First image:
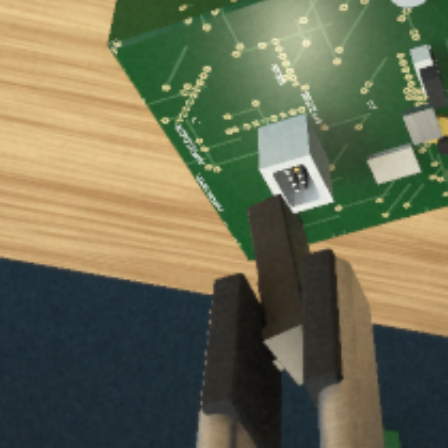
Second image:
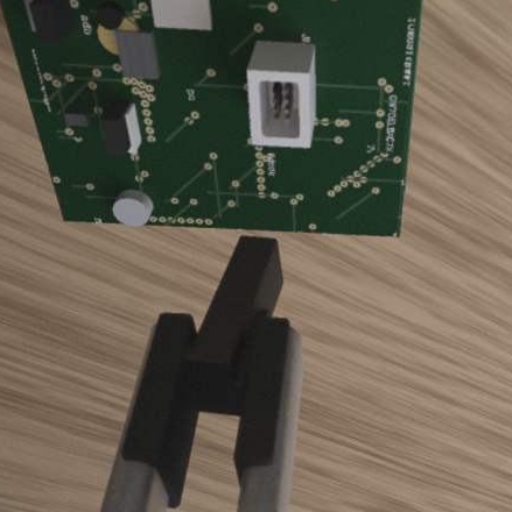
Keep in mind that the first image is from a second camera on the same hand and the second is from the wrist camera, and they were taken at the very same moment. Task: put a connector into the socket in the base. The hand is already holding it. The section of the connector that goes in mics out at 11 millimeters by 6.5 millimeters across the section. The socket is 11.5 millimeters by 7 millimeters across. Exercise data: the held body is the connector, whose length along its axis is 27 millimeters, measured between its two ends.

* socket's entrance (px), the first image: (297, 186)
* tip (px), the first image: (276, 219)
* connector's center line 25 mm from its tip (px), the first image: (300, 341)
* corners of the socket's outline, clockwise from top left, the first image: (271, 173), (303, 163), (322, 198), (290, 207)
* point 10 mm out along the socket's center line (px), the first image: (300, 225)
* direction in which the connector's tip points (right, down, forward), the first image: [-0.17, -0.52, 0.83]
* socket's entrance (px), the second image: (279, 110)
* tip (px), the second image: (262, 259)
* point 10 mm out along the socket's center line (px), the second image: (272, 140)
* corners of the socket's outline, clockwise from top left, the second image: (258, 80), (298, 82), (299, 138), (261, 136)
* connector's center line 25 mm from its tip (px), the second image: (216, 376)
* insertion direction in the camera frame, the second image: [0.01, -0.64, 0.77]
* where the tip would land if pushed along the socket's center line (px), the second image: (278, 185)
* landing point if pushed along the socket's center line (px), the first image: (272, 130)

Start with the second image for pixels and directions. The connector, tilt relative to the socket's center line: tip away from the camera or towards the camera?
towards

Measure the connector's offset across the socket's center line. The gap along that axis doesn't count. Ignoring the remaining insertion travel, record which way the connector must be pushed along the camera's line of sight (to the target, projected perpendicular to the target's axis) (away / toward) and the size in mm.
Toward, 16.6 mm

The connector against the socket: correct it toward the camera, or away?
toward the camera

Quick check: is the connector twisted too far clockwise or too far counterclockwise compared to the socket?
counterclockwise

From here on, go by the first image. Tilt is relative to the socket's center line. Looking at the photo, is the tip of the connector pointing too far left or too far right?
It's pointing too far left.

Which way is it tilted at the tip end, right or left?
left
